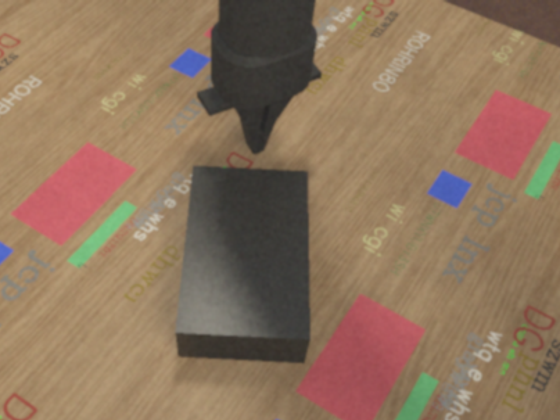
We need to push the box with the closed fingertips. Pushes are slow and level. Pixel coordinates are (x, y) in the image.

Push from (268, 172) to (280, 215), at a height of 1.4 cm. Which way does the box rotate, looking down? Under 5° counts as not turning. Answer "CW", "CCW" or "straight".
CW
